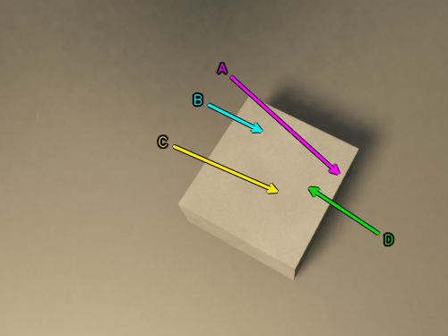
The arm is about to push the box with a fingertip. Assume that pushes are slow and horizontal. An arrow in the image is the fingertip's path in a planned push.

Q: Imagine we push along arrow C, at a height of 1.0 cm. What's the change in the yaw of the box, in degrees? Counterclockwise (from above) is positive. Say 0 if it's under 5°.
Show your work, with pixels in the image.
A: The push goes from [174, 146] to [276, 191].
In the image, it goes mostly right.
The center of mass is at [271, 185].
The push's line passes through the center of mass.
Pushing right, through the center of mass, slides it with almost no turn.
Answer: 0
